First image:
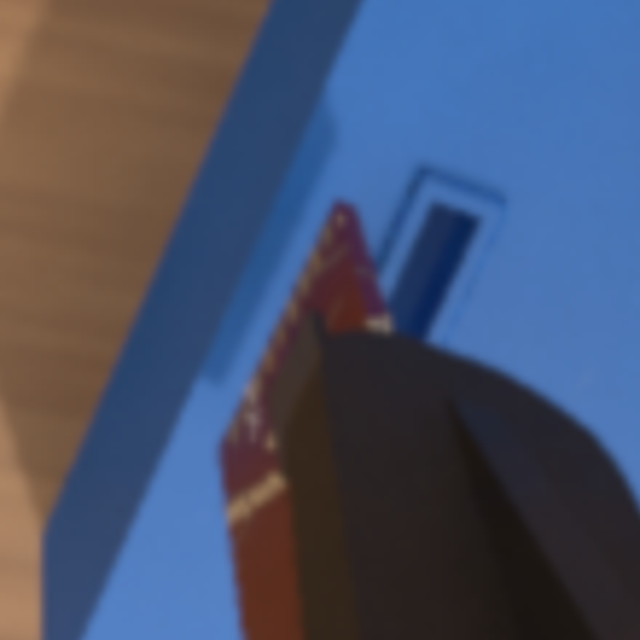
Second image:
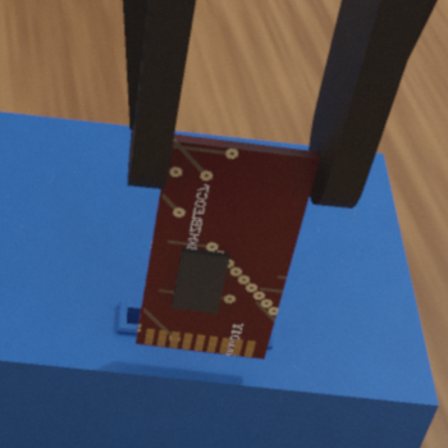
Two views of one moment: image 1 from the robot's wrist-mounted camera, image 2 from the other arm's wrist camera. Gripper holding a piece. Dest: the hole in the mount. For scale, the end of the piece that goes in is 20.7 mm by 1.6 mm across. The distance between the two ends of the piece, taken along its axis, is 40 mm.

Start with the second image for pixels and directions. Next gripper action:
Move the piece 1.6 mm left and 8.4 mm farther from the camera. Then guide it straight in.
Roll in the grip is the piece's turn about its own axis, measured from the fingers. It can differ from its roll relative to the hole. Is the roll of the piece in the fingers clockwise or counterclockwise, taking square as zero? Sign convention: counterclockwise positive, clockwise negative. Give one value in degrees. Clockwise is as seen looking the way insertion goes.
-1
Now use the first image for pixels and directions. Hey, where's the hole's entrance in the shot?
(394, 348)
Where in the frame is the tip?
(285, 327)
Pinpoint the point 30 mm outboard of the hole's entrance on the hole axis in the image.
(455, 561)
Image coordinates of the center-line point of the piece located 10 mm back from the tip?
(298, 391)
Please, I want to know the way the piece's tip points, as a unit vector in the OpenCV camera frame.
[-0.02, -0.26, 0.97]
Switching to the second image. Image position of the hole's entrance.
(195, 322)
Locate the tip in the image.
(199, 349)
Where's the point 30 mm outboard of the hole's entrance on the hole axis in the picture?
(225, 181)
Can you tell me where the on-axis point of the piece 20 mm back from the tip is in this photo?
(220, 256)
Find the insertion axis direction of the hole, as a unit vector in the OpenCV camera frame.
[-0.10, 0.74, 0.67]
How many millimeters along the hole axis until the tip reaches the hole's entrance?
2.5 mm
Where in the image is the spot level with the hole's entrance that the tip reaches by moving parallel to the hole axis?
(197, 359)
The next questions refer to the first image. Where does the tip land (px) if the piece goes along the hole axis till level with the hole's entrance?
(282, 312)
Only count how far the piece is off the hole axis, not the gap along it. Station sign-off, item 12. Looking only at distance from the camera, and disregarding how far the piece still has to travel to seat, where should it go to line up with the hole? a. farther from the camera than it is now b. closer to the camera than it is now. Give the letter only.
a
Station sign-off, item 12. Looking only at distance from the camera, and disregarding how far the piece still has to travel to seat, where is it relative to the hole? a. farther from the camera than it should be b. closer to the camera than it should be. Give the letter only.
b
